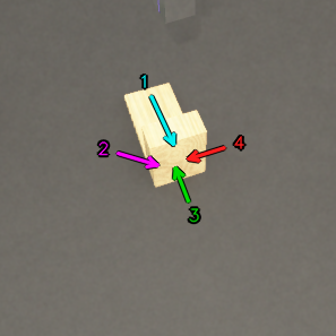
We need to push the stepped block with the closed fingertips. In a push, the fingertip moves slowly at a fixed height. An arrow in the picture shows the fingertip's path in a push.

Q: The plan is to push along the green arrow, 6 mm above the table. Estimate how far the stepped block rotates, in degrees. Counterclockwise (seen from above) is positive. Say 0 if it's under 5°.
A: 0
